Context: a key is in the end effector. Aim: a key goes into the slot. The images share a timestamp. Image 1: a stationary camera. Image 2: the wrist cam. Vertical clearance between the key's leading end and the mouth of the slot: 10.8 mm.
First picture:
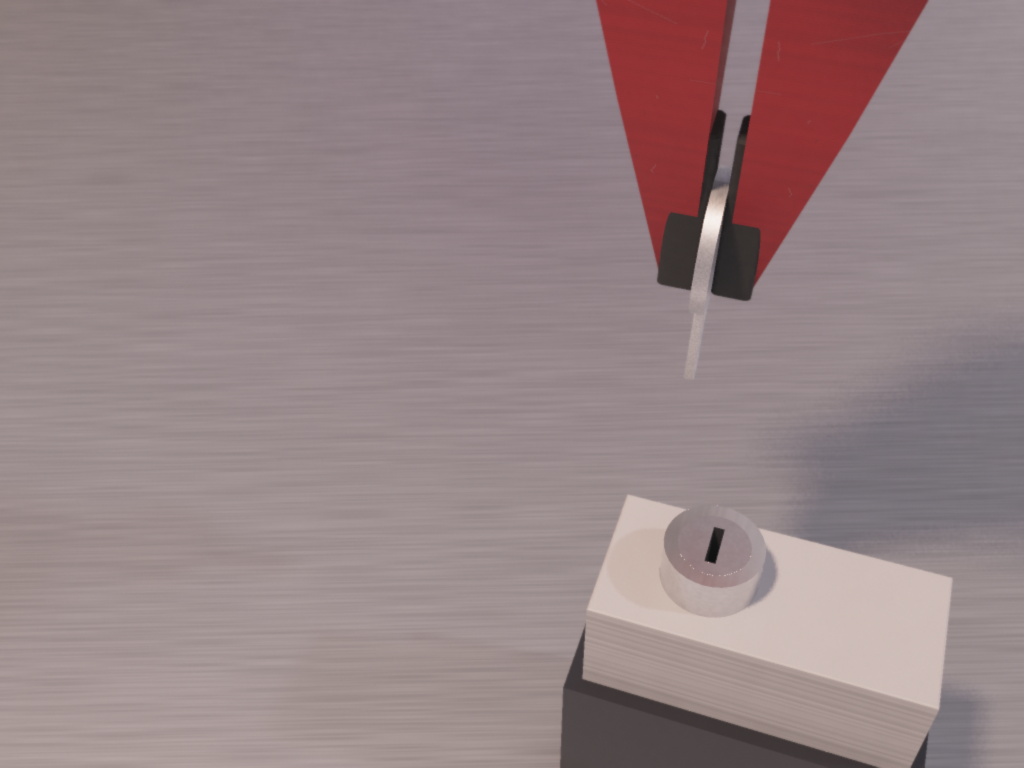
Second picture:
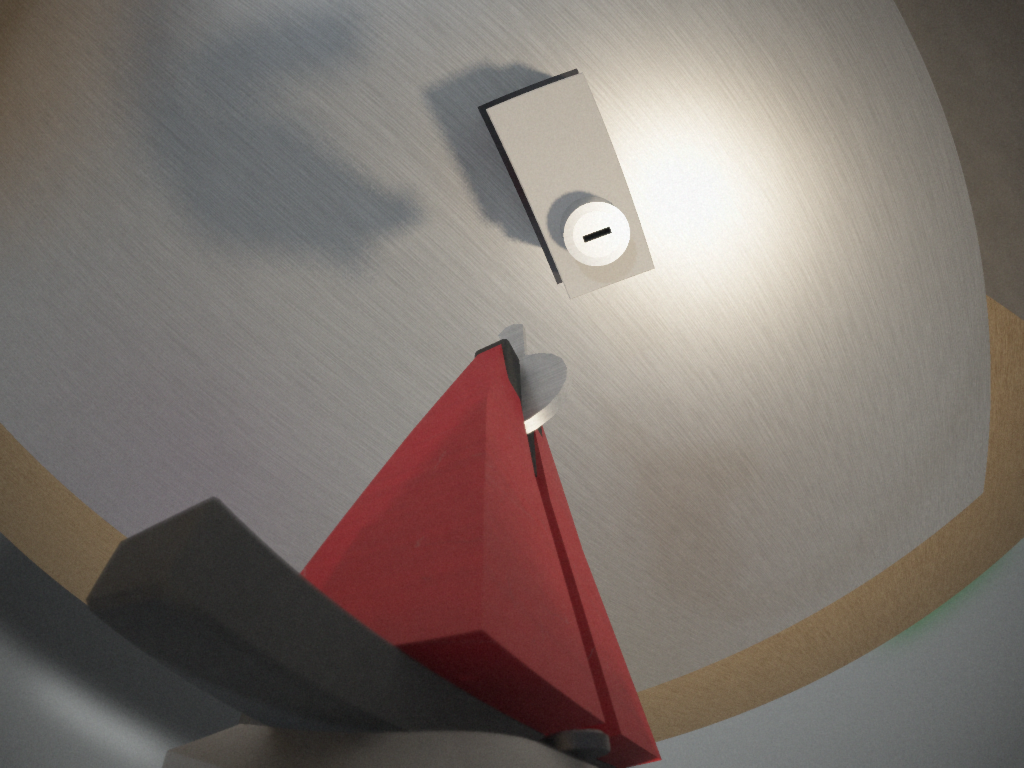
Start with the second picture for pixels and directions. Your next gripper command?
Roll the key 3° clockwise, as seen from its tail end. Shift the key 0.0313 m right and 0.0186 m towards the camera. Then push it straight in.
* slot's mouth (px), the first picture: (714, 545)
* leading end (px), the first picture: (690, 374)
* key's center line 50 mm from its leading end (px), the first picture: (721, 184)
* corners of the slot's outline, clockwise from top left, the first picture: (713, 526), (725, 529), (715, 564), (704, 561)
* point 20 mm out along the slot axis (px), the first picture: (726, 479)
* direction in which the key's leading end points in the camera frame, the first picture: [0.00, 0.68, 0.73]
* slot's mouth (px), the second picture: (597, 234)
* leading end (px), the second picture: (510, 328)
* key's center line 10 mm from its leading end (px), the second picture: (510, 343)
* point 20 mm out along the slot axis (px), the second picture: (610, 253)
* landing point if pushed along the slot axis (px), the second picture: (510, 313)
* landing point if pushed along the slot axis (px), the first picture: (685, 409)
